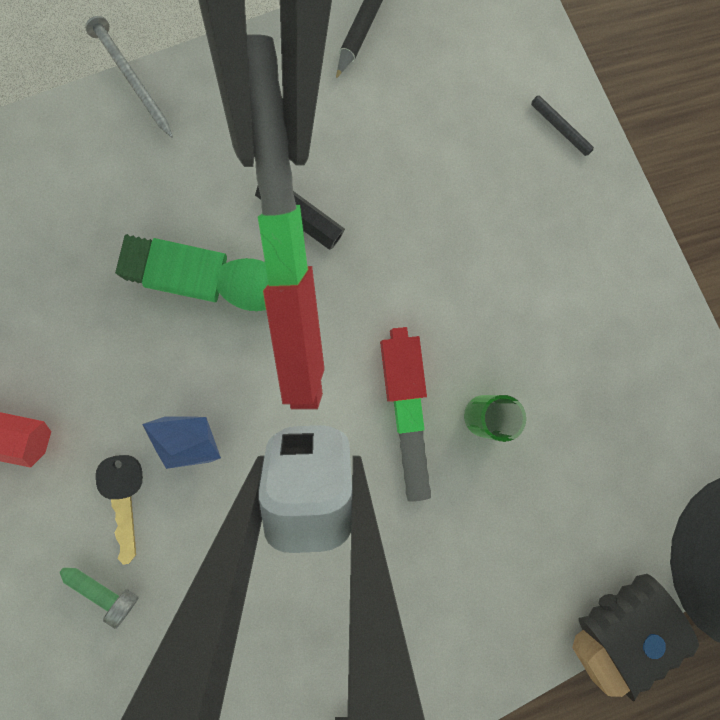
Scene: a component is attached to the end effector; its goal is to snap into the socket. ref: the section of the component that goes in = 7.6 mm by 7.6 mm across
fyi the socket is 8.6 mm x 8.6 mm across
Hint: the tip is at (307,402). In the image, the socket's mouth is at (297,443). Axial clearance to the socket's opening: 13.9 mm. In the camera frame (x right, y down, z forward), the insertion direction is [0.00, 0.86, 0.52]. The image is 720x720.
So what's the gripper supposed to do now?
Tilt the component's back end 4 degrees right and 5 degrees closer to the camera, pivoting on its tip. Turn it 9 degrees counterclockwise, as seen from its back end. Shift the component 0.36 cm left and 0.06 cm closer to the camera. Then slide it straight in.

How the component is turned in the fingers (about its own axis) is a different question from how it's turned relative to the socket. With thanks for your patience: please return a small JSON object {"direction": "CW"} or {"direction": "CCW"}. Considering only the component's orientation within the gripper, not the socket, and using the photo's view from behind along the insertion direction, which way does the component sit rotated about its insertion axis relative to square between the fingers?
{"direction": "CW"}

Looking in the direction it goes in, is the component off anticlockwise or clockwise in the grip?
clockwise

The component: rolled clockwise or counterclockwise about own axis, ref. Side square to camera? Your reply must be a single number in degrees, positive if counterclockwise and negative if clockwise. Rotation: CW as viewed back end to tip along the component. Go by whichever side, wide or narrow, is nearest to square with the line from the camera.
-15
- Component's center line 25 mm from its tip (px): (294,317)
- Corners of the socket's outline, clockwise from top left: (283,434), (312,433), (311,453), (281,454)
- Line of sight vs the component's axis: 59 degrees
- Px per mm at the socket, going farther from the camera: 2.3
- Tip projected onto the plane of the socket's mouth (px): (309,441)
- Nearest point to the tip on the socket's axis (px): (294,404)
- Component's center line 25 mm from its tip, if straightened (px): (301,320)
